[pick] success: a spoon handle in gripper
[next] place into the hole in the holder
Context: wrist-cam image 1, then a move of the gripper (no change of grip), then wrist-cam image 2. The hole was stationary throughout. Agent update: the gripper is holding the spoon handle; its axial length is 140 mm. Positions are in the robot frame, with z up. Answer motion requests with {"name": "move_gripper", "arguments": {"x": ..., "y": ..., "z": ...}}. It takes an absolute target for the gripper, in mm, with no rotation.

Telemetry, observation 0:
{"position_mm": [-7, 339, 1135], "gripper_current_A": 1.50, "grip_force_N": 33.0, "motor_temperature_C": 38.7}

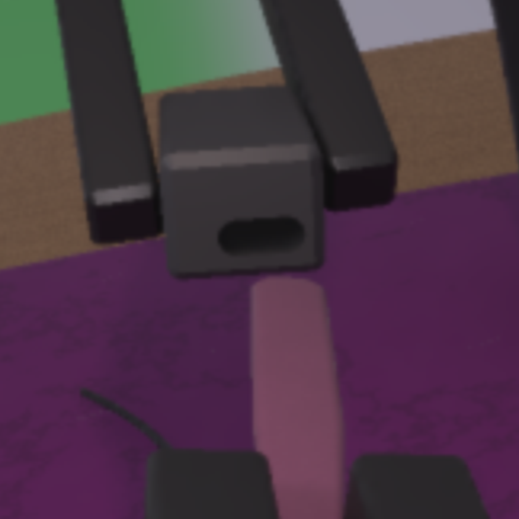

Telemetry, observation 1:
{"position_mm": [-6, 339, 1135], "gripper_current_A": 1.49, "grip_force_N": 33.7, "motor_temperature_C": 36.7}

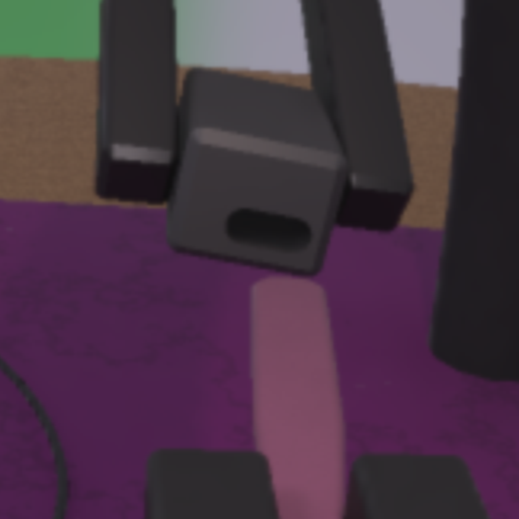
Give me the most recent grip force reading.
33.7 N
